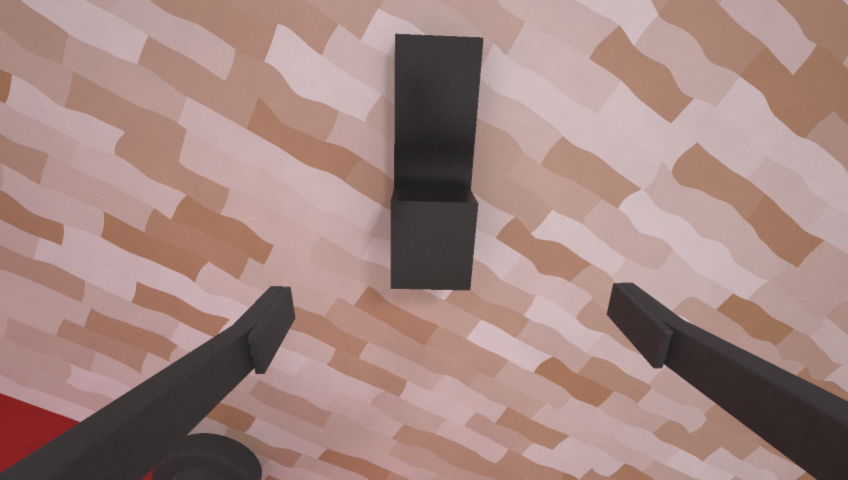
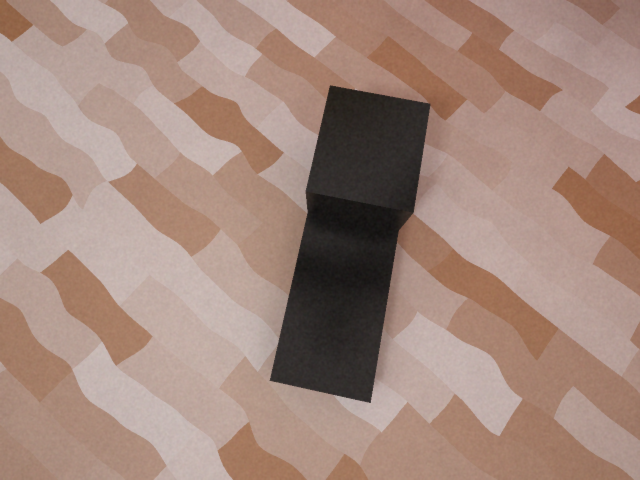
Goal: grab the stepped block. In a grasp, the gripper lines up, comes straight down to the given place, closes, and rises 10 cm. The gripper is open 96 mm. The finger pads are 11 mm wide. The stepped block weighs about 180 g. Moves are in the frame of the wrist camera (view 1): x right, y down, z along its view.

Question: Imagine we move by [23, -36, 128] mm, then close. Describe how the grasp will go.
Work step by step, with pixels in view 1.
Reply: Open fingertips: [399, 213] and [545, 212]
Their height above the table: 15 mm
Way in: a finger hits the stepped block at [393, 238].
Answer: A finger hits the stepped block on the way in.

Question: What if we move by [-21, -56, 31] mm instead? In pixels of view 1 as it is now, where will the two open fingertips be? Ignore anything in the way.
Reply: [268, 143] and [515, 142]

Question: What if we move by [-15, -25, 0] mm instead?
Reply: [245, 219] and [560, 217]
